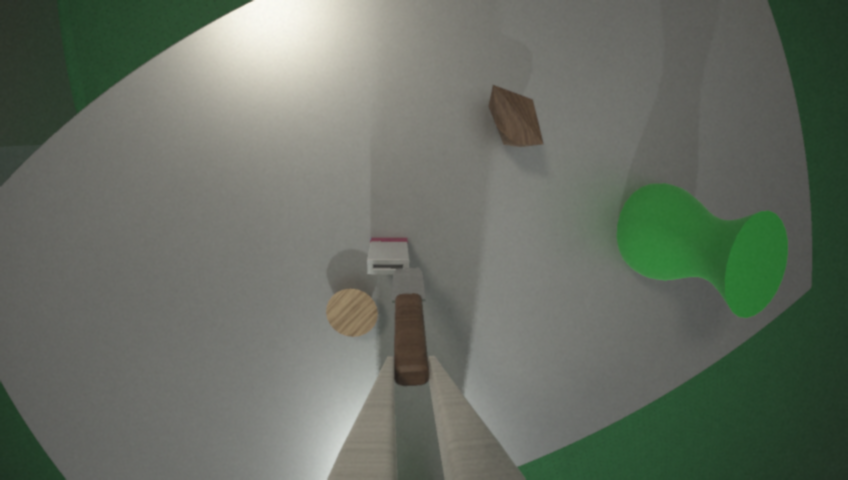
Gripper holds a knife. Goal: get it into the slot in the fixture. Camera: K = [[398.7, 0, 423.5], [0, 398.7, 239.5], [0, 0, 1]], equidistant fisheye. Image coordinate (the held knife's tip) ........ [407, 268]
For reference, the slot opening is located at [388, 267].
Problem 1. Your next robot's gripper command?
Swing the knife's back end 5.7° toward the viewer, pivoting on its tip. Roll it 3.8° clockwise, as seen from its back end. Shift the knife 13.0 mm to the left and 1.2 mm toward the viewer. Then slide it straight in.

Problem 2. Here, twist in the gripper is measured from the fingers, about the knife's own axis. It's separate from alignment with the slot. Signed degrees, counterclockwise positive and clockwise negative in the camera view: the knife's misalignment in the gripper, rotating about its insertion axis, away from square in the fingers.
3.9°

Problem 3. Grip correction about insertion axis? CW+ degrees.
+3.9°
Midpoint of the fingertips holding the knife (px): [410, 364]
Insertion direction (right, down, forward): [-0.07, -0.28, 0.96]
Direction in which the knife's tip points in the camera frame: [-0.05, -0.37, 0.93]
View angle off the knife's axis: 26.0°
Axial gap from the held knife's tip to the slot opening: 1.5 mm
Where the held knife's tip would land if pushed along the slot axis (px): [407, 268]
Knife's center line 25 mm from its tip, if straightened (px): [409, 282]
